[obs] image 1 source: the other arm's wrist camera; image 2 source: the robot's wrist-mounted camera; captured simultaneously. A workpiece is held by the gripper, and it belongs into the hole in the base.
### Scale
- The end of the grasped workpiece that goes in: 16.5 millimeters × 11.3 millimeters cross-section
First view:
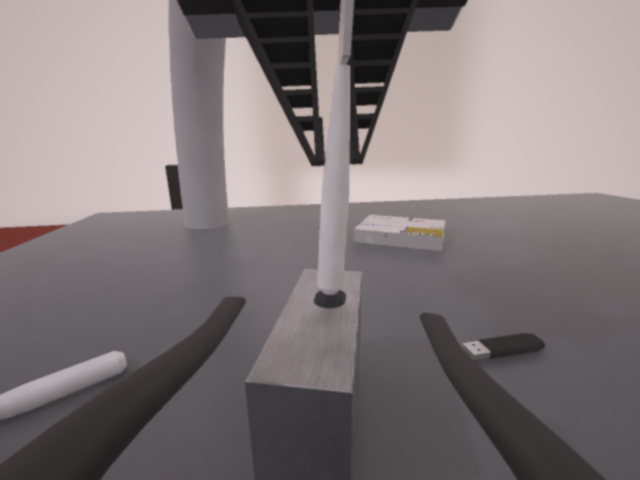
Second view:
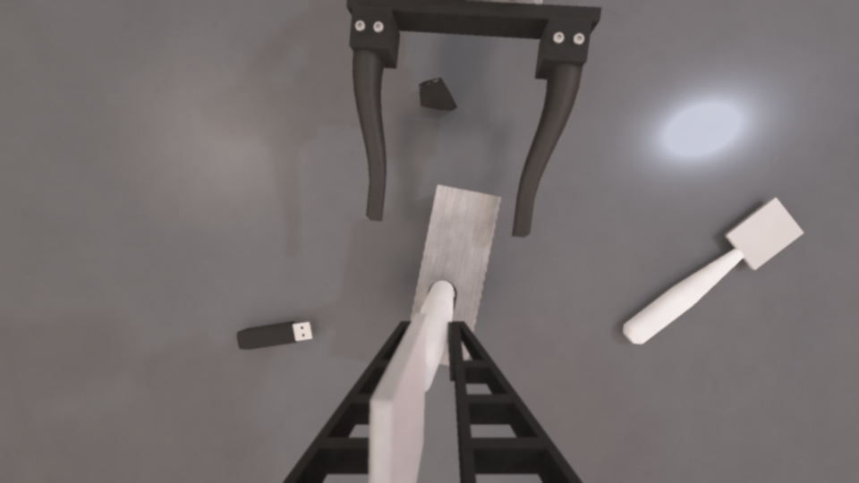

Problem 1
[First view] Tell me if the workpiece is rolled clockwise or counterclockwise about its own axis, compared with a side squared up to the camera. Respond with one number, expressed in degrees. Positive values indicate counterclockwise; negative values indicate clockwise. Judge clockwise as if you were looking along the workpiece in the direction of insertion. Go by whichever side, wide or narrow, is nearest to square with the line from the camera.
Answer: 4
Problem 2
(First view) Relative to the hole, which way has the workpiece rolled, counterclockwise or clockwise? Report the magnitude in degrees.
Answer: 10° counterclockwise
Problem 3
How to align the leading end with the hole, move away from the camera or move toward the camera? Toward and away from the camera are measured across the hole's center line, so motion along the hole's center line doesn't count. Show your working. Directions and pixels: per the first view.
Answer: The first view: leading end at [329, 289], hole at [330, 297]
The second view: leading end at [442, 295], hole at [441, 299]
Let g be the gap along the axis, d the offset away from the first view's camera, and s the offset to the right in the first view
s ≈ -0.3 mm
In the first view it looks 3.7 mm out along the axis: 0.89 g + 0.47 d = 3.7
In the second view it looks -1.8 mm out along the axis: 0.23 g + 0.97 d - 0.06 s = -1.8
Solving: g = 5.9 mm, d = -3.3 mm
Answer: away
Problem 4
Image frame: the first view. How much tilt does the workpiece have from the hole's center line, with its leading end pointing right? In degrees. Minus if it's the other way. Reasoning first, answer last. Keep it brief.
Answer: Leading end at [329, 289]
50 mm back along its center line: [336, 179]
If it were straight, that would be at [328, 179]
The difference has a component of 7.3 px right
At about 2.44 px/mm, that's 7.3 / 2.44 = 3.0 mm
Its rear end leans asin(3.0 / 50) = 3° that way, so its leading end points left
Answer: -3
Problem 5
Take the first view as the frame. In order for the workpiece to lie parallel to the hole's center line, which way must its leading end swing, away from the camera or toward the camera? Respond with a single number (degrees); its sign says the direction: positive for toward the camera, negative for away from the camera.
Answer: 0
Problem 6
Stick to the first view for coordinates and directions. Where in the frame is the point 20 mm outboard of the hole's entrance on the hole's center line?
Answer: [330, 258]
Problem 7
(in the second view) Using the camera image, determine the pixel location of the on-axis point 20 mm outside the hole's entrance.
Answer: [441, 309]
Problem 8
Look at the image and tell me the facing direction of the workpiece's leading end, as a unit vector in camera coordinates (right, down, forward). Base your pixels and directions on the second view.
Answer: [0.09, -0.04, 1.00]
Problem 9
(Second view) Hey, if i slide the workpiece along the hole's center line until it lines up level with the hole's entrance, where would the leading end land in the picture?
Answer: [442, 293]
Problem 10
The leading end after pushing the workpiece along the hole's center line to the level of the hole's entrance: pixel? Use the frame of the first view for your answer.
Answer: [329, 301]
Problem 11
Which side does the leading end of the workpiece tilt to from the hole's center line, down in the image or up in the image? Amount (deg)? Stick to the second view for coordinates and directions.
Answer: 1° down
